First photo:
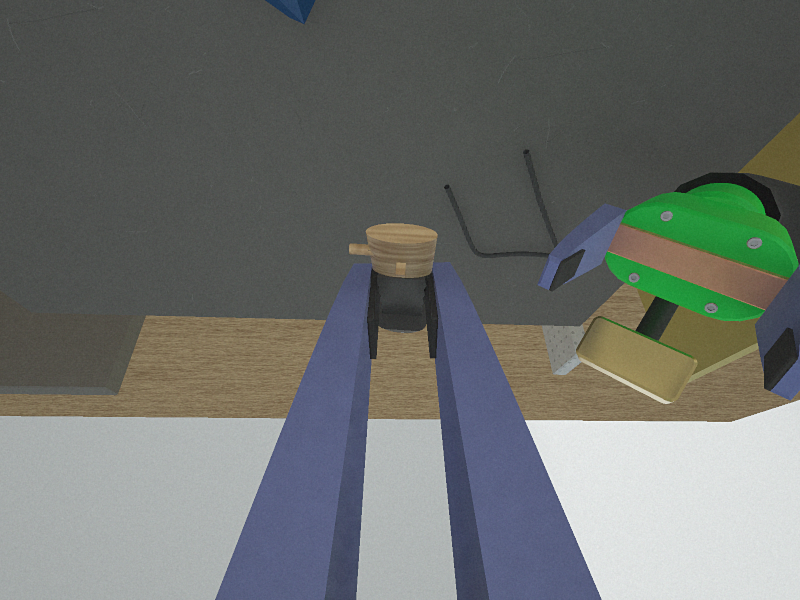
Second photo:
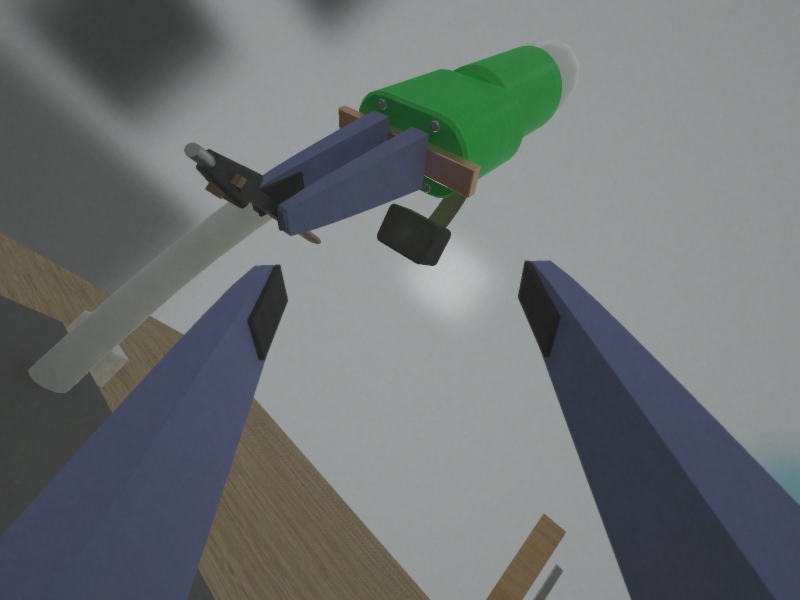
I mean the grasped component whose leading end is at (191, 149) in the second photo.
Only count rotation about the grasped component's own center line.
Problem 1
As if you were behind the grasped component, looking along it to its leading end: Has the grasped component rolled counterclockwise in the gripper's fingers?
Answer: no
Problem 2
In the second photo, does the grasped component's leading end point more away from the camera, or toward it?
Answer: toward
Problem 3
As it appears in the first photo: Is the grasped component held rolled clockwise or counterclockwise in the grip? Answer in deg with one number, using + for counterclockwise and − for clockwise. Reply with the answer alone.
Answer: -5
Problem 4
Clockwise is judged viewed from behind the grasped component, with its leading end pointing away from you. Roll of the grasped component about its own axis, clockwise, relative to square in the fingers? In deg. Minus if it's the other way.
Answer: 5
